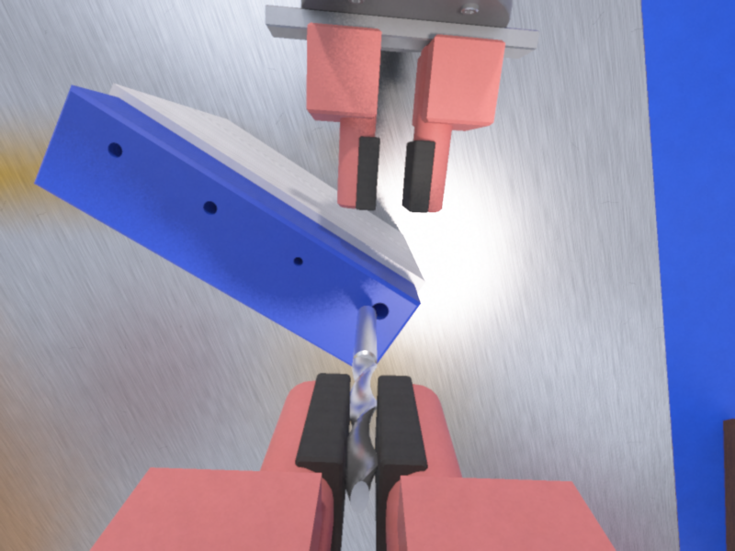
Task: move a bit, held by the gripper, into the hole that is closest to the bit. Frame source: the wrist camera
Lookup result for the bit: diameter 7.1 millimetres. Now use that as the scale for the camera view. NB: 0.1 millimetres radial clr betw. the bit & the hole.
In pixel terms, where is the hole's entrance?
(379, 311)
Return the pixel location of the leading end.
(366, 313)
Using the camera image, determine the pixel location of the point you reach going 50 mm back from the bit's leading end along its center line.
(363, 389)
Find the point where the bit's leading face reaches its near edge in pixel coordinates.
(366, 306)
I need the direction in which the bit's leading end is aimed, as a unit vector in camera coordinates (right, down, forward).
[0.01, -0.28, 0.96]
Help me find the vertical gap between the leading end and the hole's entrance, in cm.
0.6 cm
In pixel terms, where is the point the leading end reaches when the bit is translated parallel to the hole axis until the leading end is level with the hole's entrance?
(366, 308)
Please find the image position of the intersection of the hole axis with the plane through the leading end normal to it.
(380, 317)
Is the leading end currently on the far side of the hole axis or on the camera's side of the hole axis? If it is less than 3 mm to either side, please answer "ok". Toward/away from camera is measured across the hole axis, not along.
ok
